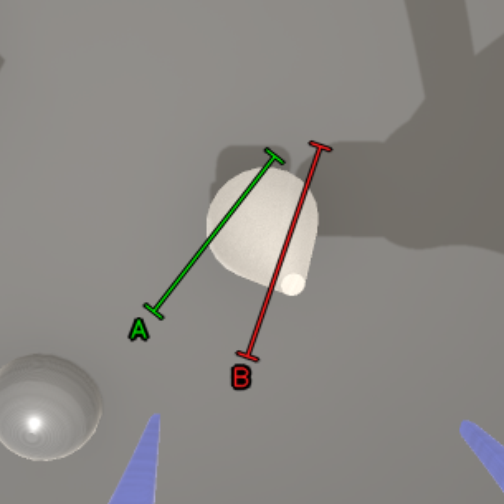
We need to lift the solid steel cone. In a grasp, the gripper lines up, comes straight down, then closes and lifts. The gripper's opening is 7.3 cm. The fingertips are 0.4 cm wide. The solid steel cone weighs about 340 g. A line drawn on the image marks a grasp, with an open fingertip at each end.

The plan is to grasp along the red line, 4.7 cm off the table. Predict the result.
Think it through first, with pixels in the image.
Open fingertips: [247, 356] and [320, 146]
Way in: clear.
The fingers overlap it by 2.2 cm from their tips.
Width at the pads: 1.8 cm
Once gripped, the pads press on it about 15° from head-on.
Weight: about 340 g
Center of mass: [268, 239], 0.0 cm horizontally from the middle of where it's gripped
The pads can hold that.
Answer: It's held firmly, and lifts cleanly.
